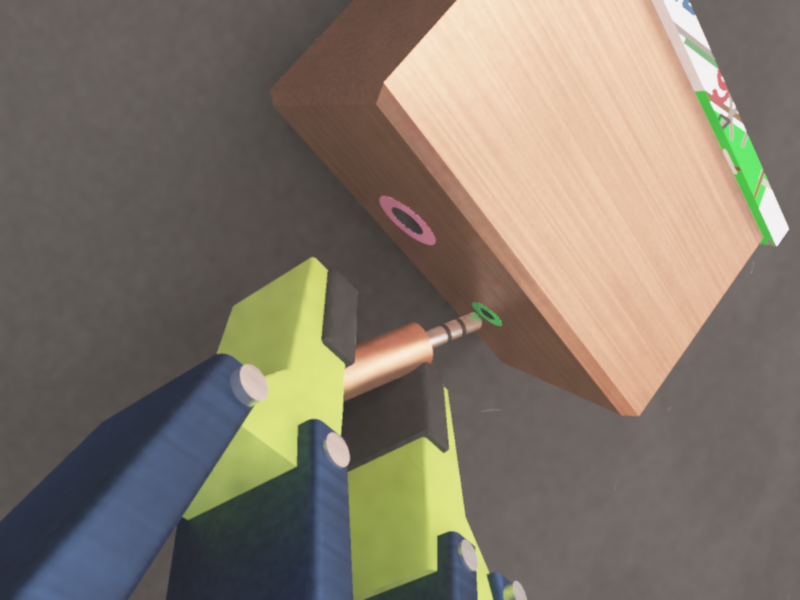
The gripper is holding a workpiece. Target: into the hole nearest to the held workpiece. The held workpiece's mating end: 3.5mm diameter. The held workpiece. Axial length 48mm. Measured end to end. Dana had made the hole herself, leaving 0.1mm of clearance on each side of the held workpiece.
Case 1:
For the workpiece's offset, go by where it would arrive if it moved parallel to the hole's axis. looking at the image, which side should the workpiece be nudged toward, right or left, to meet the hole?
right

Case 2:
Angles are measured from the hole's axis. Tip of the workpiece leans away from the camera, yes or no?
Yes

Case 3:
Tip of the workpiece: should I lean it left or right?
Left.

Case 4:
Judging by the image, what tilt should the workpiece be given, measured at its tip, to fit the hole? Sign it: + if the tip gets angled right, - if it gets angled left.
-24.6°

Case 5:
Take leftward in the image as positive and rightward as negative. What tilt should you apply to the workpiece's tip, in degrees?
24.6°
